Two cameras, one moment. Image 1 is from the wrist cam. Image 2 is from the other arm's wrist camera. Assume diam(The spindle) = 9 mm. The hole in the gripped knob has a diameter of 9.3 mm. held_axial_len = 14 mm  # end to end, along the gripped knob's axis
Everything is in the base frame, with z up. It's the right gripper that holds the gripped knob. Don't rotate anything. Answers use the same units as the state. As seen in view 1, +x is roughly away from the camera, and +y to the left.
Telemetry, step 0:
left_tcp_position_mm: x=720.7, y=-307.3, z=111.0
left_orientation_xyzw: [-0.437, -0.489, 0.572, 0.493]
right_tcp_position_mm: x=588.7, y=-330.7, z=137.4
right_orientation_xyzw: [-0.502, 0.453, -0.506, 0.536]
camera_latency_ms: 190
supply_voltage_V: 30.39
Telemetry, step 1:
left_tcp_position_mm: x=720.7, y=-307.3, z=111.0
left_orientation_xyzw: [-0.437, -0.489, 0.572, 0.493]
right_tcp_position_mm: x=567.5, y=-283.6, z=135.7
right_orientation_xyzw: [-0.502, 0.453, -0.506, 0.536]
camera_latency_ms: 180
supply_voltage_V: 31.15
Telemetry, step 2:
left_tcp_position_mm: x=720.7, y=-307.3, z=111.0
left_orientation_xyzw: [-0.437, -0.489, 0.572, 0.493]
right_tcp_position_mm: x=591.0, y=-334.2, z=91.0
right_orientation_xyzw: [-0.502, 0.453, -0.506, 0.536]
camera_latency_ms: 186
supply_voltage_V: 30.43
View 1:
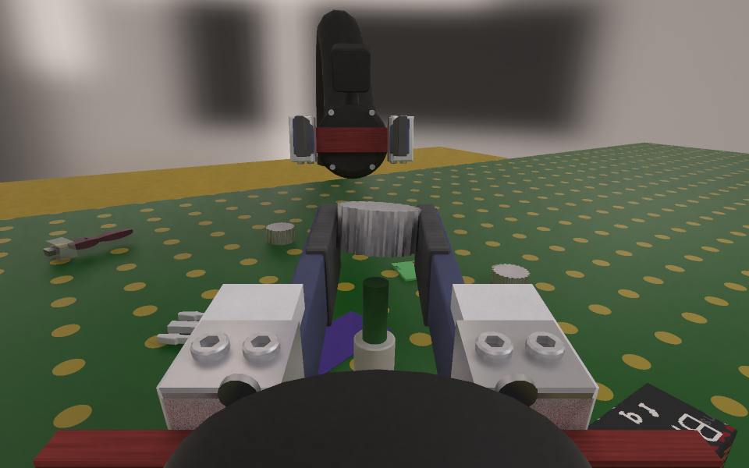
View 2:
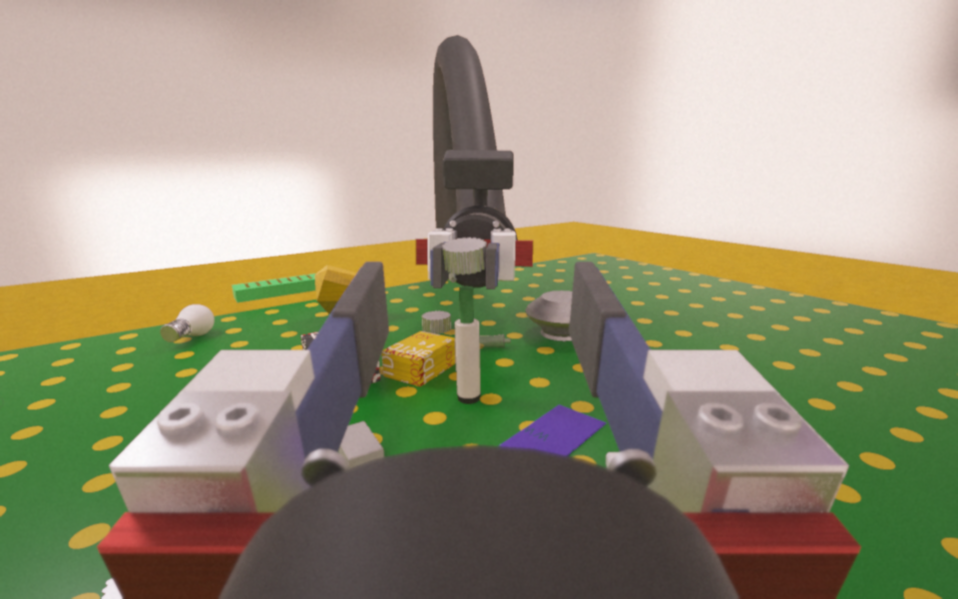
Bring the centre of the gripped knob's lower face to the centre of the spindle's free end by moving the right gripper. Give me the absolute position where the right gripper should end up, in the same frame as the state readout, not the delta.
x=593.0, y=-334.1, z=77.5
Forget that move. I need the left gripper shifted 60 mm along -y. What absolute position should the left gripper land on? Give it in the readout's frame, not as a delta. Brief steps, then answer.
Now at x=720.7, y=-307.3, z=111.0
Move by x=0.0, y=-60.0, z=0.0
x: 720.7 + 0.0 = 720.7
y: -307.3 - 60.0 = -367.3
z: 111.0 + 0.0 = 111.0
Answer: x=720.7, y=-367.3, z=111.0
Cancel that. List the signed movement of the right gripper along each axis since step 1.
x=23.5, y=-50.6, z=-44.7
